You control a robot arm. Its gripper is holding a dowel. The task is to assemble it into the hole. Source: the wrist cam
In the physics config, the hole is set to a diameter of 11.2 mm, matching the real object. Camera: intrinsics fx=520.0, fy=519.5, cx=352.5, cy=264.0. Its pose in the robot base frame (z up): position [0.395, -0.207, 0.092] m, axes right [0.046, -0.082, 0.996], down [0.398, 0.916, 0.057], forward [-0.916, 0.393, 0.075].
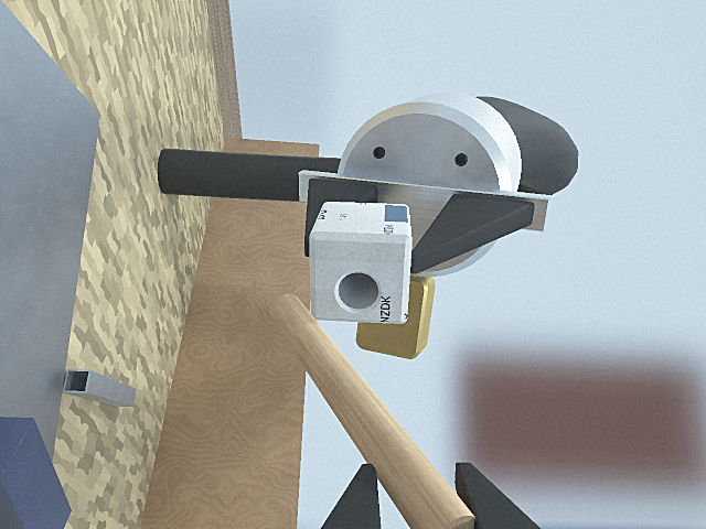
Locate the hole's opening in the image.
(358,292)

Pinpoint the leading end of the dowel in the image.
(285,308)

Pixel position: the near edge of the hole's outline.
(363,274)

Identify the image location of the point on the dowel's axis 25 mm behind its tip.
(320,356)

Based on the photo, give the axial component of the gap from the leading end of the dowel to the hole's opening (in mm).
2.4

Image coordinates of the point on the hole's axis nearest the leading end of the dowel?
(357,296)

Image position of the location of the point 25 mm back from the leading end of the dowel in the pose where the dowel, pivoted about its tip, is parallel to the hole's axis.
(264,359)

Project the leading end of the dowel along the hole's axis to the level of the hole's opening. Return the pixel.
(287,304)

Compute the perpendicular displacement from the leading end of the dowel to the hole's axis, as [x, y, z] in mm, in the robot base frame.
[2.3, -6.0, 19.3]

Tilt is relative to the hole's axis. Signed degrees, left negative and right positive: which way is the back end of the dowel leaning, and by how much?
+29°

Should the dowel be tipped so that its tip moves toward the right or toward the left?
Its tip should move toward the right.

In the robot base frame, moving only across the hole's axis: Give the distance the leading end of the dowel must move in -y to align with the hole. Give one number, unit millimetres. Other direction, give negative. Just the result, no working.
+6.0

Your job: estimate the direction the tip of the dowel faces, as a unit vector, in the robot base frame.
[-0.92, 0.01, -0.39]

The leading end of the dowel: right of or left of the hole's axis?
Left

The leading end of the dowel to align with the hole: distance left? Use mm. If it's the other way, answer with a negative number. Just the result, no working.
-18.0

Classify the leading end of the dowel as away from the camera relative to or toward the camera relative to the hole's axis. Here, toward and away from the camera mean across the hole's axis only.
Away

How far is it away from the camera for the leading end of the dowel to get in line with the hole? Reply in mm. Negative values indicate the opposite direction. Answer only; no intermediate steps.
-9.4
